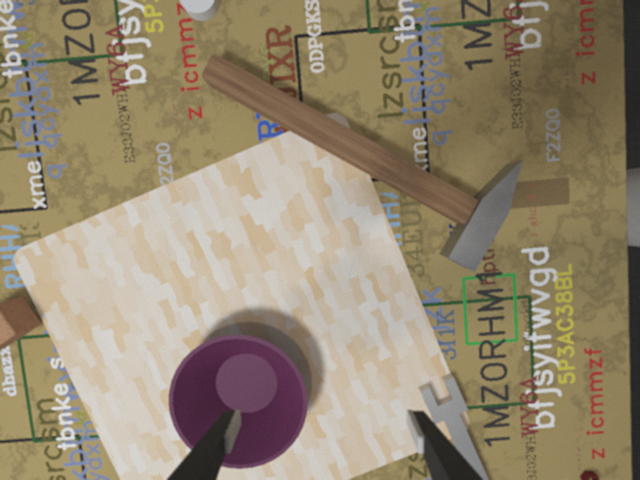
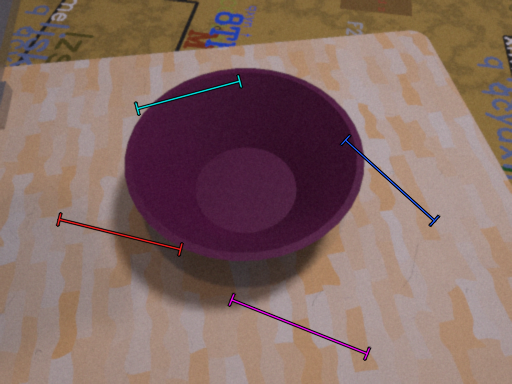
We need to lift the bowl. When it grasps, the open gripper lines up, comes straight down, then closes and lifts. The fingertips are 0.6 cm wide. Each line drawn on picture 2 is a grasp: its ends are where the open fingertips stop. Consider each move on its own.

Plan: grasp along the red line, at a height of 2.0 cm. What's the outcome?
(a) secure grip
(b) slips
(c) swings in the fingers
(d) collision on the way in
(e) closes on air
d

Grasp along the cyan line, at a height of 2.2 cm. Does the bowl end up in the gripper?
No
